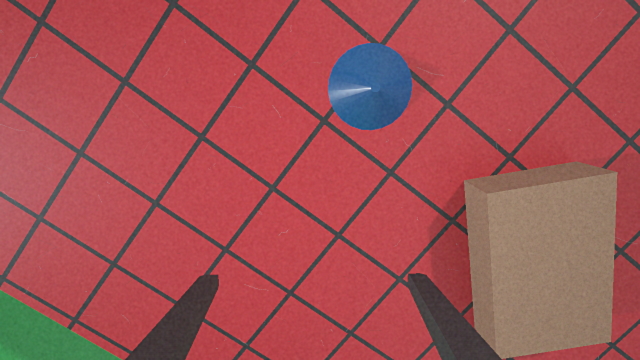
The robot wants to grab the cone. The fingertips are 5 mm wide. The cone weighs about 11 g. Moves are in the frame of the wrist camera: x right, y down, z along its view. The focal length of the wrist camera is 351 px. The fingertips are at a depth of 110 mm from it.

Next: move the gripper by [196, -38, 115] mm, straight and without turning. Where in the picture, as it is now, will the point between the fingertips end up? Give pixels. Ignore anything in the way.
[623, 168]

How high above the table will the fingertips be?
-10 mm

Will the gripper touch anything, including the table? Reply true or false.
true

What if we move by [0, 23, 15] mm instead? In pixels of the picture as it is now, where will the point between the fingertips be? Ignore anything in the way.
[314, 331]

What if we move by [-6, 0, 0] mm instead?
[294, 279]

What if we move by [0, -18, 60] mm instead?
[315, 207]

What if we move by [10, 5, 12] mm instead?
[343, 282]

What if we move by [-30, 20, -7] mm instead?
[211, 354]
